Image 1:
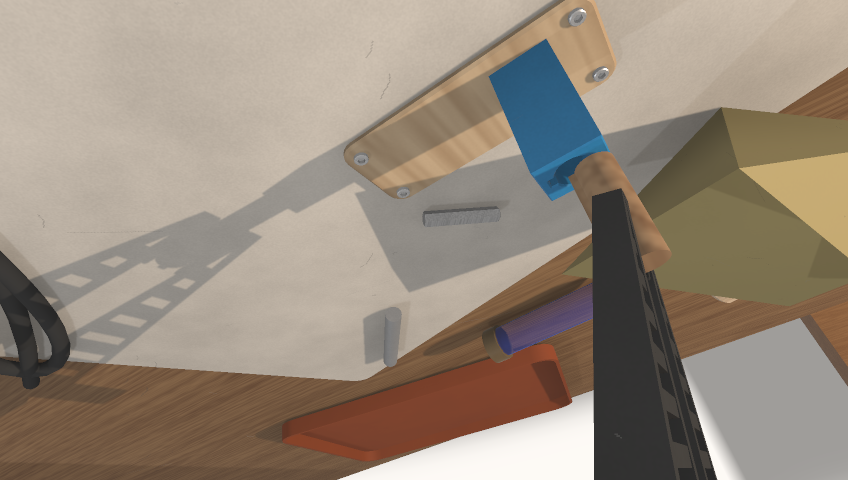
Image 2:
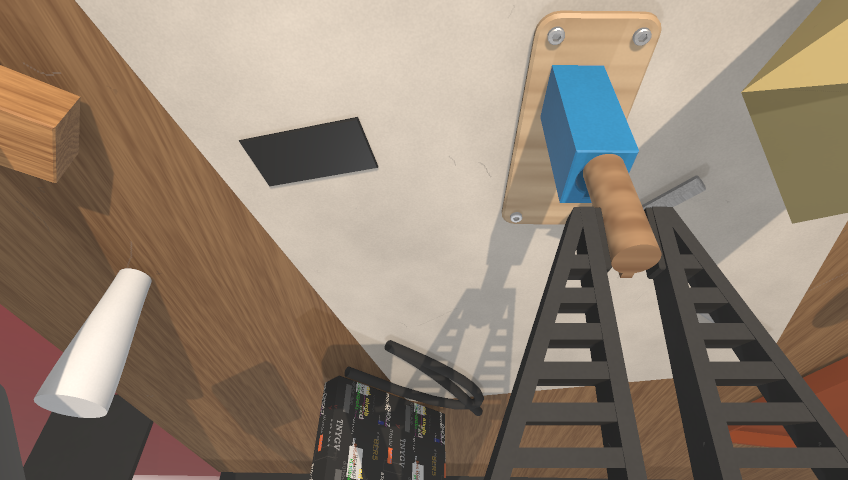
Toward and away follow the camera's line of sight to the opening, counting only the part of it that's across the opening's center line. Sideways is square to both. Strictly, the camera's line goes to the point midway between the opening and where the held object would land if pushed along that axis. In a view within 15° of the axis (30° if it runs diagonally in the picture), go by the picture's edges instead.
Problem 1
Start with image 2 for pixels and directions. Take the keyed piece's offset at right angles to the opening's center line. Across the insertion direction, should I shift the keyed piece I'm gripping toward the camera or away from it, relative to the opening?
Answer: I should shift it away from the camera.
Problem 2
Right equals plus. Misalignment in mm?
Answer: 2.0 mm
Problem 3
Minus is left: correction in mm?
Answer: -2.0 mm
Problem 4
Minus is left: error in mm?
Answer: 2.0 mm
